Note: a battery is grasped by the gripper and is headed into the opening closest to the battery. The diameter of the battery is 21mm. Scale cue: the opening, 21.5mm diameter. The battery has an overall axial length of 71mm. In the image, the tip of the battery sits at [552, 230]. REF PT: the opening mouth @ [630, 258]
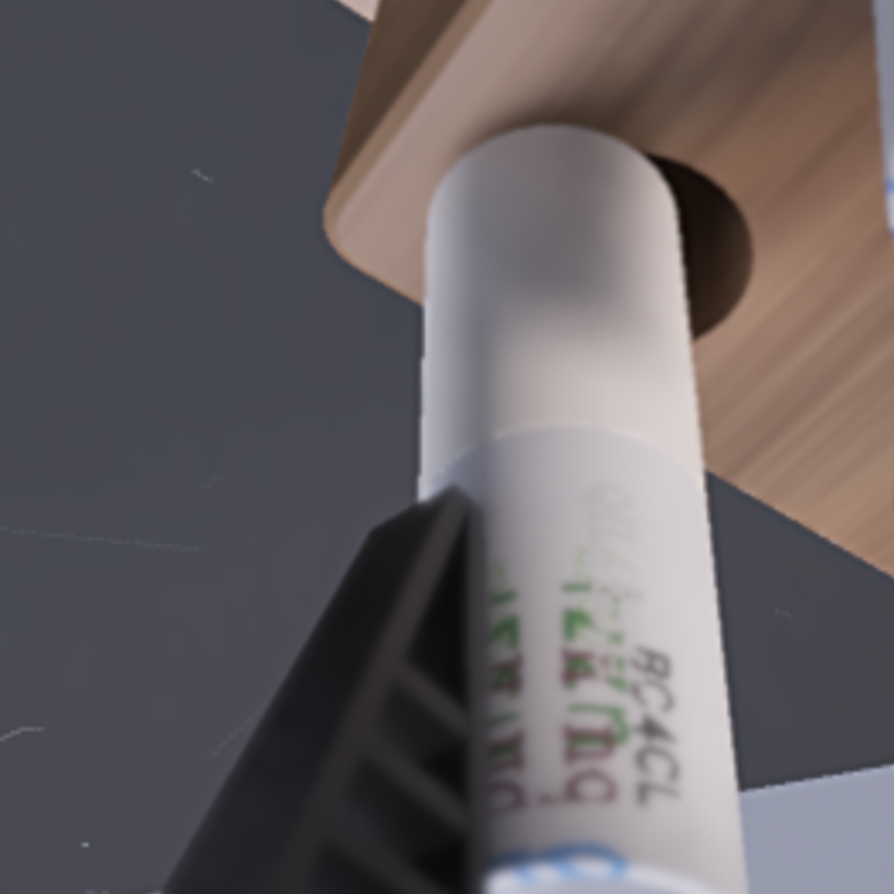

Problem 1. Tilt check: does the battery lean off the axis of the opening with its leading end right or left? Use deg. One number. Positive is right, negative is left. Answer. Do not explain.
-6
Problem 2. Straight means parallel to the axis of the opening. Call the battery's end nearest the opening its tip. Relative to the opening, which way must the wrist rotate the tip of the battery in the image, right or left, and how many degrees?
Right, 6 degrees
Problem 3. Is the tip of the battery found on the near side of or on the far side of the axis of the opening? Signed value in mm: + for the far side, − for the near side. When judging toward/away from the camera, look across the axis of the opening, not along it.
-3
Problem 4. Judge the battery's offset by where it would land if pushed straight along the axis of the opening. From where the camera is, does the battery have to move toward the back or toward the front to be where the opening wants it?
back
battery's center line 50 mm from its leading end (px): [570, 699]
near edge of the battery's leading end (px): [560, 122]
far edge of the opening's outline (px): [618, 353]
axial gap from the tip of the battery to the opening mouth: 1 mm
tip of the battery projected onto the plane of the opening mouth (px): [553, 222]
